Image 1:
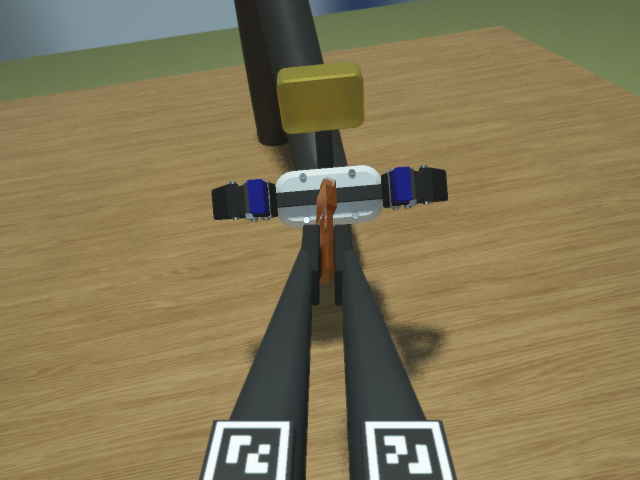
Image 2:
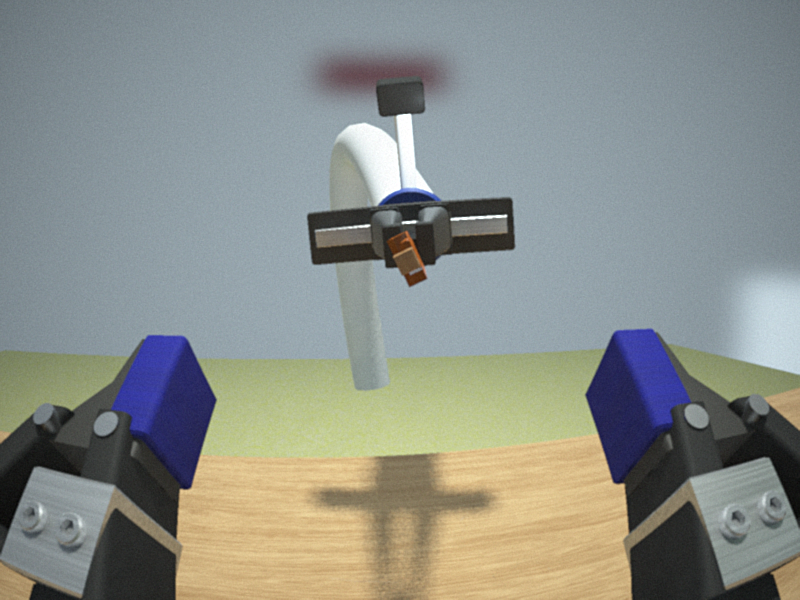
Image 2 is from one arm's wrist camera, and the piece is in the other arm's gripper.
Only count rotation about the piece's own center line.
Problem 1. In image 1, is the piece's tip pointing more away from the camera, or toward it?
Away

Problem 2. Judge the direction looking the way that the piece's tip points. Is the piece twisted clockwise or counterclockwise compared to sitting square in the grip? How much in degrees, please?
21 deg clockwise
